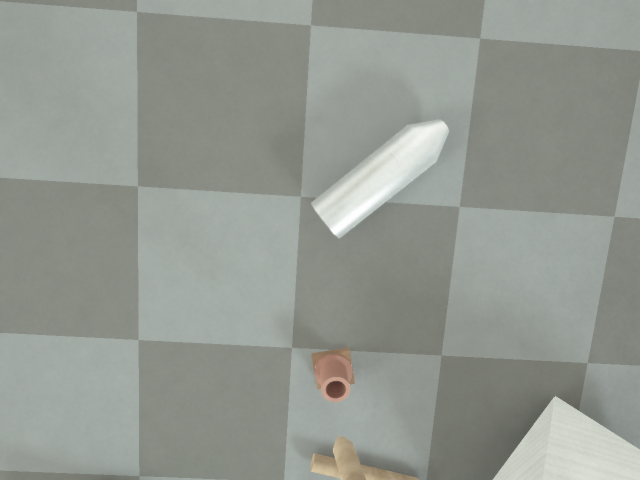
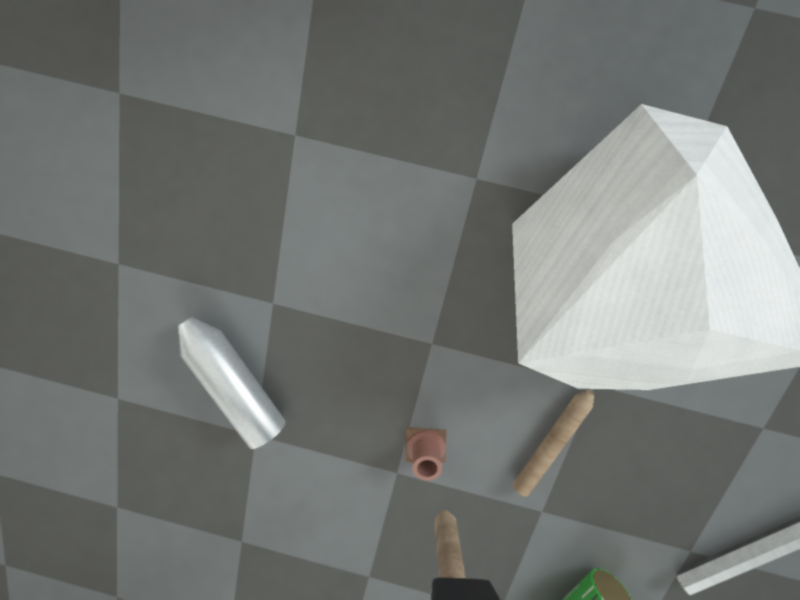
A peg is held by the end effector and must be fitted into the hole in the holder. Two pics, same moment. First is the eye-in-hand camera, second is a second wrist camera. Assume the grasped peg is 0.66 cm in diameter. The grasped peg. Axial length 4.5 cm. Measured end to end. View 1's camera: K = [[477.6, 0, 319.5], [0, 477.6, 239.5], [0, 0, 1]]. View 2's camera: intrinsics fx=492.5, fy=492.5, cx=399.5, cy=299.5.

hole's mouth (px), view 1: (335, 389)
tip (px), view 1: (340, 439)
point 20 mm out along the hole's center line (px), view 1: (340, 428)
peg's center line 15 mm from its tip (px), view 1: (352, 475)
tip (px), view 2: (444, 513)
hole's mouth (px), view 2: (427, 468)
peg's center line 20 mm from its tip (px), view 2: (450, 561)
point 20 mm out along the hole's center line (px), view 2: (429, 512)
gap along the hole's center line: 20 mm
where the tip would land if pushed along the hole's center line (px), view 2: (440, 470)
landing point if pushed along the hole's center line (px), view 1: (335, 400)
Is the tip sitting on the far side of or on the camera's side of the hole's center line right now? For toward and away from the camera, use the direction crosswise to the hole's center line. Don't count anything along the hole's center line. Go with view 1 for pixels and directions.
far side
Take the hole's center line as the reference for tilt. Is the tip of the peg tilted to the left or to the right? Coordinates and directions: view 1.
The tip is tilted to the left.
